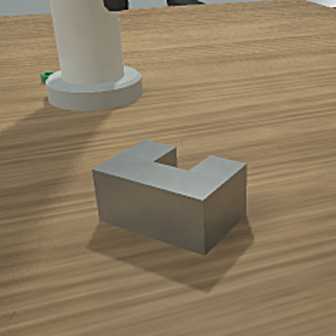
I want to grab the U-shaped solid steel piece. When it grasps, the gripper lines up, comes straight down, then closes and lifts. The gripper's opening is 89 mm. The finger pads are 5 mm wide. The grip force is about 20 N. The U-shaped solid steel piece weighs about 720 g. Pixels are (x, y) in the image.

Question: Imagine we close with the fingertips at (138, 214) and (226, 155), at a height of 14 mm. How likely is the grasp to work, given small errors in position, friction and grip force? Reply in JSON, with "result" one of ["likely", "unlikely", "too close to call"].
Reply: {"result": "too close to call"}
